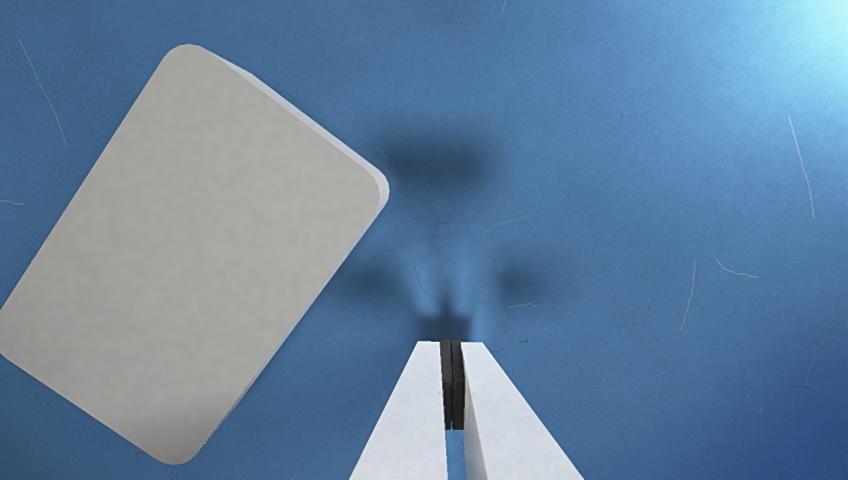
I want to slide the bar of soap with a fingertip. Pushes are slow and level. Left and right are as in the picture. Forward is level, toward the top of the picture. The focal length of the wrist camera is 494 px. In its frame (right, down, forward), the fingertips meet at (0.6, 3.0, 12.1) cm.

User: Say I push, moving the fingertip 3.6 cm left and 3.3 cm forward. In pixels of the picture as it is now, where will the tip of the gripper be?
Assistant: (297, 228)

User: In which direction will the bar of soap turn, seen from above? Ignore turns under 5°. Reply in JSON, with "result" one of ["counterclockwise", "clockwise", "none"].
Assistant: {"result": "counterclockwise"}

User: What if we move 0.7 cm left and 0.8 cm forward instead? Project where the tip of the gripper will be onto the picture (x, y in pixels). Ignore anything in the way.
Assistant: (420, 330)

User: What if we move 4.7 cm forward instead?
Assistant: (450, 166)
